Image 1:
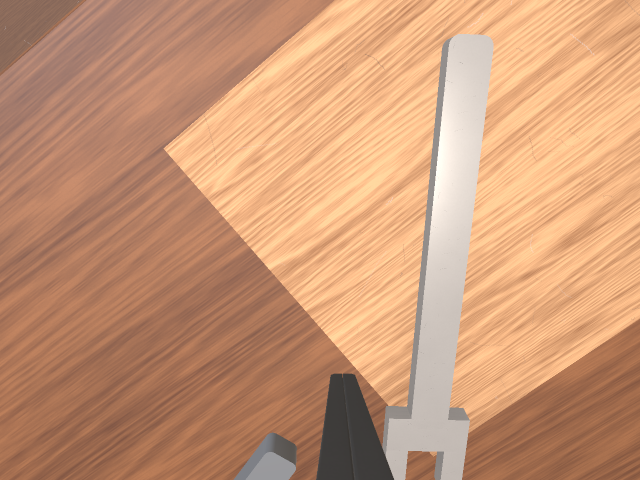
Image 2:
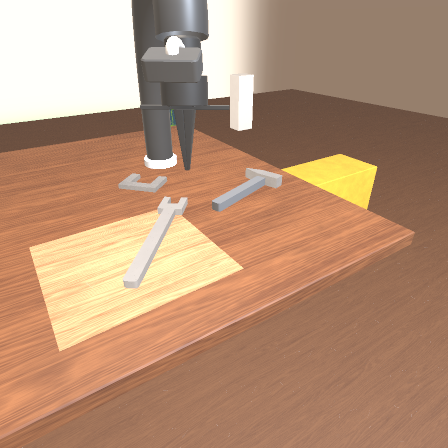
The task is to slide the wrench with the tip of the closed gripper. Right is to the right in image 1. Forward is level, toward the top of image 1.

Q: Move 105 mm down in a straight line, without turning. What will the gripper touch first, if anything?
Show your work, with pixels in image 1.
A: Path of the gripper's tip: [342, 378] to [329, 272]
Height above the table: 138 mm to 32 mm
Nothing is in the way.
Answer: Nothing
